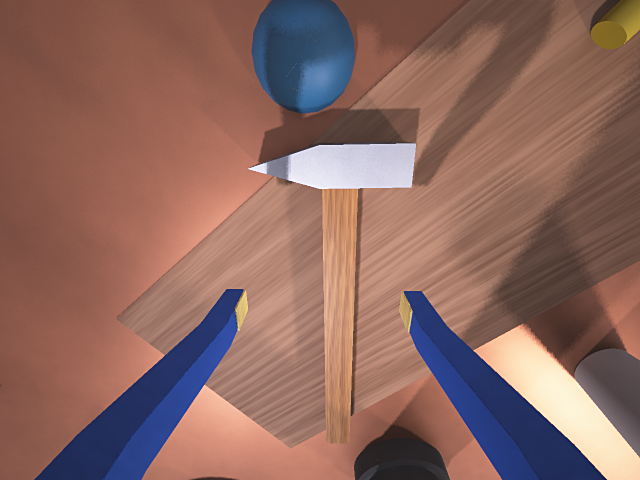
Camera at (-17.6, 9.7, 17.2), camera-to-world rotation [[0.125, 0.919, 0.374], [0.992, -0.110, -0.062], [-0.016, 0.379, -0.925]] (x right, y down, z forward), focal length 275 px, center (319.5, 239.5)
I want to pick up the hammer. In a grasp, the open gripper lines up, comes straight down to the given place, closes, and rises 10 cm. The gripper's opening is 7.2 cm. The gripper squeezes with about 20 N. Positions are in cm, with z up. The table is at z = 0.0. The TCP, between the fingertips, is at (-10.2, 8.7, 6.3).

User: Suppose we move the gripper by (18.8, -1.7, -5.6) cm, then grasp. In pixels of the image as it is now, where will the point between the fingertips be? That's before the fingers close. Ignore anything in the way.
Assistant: (330, 437)

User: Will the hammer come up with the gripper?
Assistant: No

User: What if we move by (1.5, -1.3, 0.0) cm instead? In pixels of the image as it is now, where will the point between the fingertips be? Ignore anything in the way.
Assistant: (300, 328)

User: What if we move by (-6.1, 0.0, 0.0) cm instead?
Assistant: (304, 168)

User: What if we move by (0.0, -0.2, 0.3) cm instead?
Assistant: (318, 304)
